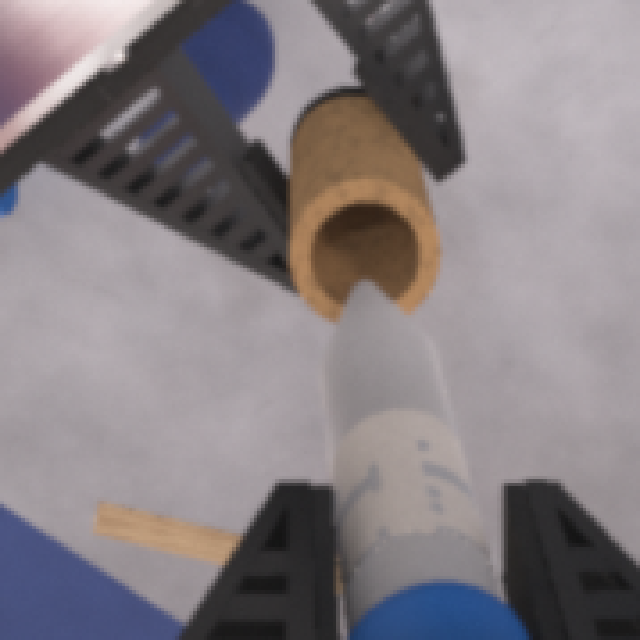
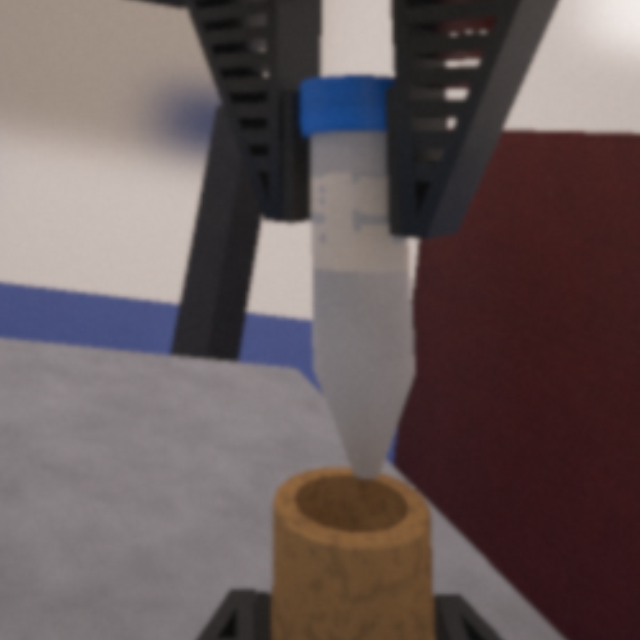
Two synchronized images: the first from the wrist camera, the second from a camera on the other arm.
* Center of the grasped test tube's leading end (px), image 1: (364, 293)
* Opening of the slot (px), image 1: (365, 256)
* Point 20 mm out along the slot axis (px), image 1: (376, 351)
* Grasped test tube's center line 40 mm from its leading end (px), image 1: (412, 555)
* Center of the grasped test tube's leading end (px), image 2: (366, 474)
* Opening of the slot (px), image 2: (350, 501)
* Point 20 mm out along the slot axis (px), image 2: (349, 356)
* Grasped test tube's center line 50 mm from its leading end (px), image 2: (356, 146)
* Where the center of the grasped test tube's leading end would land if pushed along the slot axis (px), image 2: (366, 492)
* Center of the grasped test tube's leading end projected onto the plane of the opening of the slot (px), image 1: (363, 283)

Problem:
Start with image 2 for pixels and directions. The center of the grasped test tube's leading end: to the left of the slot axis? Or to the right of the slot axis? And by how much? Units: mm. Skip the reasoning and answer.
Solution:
Right, 2 mm

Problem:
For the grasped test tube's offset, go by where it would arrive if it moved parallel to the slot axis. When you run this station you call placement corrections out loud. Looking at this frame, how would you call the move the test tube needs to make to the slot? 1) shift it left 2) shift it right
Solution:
1

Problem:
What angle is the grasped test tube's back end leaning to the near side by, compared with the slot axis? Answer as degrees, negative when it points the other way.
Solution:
-4

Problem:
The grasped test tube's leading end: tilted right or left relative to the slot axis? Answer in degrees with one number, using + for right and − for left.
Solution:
1

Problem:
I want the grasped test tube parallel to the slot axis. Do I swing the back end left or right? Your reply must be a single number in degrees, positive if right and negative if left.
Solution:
1

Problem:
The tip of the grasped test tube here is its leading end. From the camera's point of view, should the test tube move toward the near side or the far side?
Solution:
Toward the near side.

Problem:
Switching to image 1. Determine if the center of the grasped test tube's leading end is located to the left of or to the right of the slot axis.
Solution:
Left

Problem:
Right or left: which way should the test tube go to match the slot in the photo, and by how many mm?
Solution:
Right, 1 mm

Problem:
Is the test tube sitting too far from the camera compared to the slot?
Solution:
Yes

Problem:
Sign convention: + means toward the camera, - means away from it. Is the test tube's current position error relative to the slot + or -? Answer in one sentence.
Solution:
The error is -.
